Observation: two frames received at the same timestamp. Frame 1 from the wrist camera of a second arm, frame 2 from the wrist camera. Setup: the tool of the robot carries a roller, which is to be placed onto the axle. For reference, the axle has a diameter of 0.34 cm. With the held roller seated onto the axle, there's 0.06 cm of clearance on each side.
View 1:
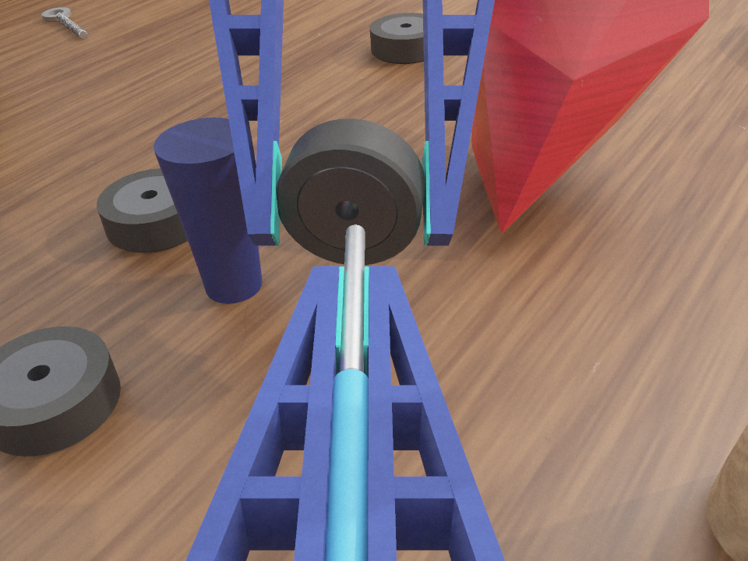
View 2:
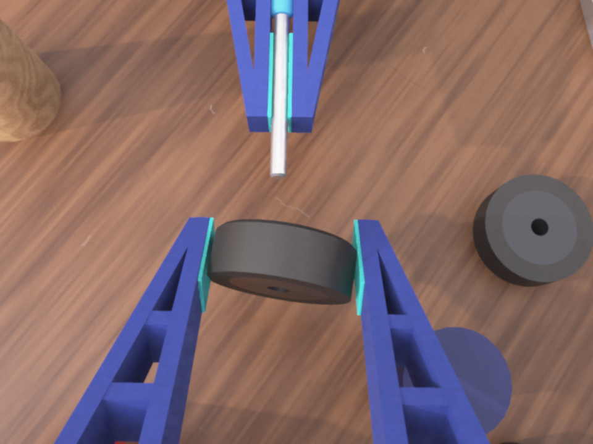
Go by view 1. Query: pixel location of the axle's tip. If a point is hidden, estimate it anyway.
(355, 231)
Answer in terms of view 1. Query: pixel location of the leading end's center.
(346, 210)
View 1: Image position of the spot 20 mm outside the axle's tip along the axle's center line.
(357, 174)
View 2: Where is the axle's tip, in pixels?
(278, 177)
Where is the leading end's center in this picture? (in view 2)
(286, 240)
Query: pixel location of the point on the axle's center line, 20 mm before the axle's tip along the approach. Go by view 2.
(276, 275)
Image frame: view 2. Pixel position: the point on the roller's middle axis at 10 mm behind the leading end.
(278, 288)
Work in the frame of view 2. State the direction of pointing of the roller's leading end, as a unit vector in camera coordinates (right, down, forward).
[0.16, -0.95, 0.27]
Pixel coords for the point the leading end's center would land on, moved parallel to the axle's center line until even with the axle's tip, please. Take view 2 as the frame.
(288, 183)
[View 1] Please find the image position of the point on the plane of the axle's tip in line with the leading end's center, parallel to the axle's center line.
(345, 247)
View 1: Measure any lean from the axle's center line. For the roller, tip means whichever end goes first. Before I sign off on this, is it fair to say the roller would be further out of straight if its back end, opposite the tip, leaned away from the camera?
No
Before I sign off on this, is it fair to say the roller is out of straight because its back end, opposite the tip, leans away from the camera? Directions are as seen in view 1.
No
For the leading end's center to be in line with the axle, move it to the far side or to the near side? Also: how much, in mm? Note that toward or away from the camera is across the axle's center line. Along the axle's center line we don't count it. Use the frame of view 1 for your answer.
3.7 mm to the near side
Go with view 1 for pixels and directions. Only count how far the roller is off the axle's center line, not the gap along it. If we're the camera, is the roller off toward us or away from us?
away from us
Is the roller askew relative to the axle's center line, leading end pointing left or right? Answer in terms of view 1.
left
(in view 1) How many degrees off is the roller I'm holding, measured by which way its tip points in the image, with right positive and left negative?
-8°
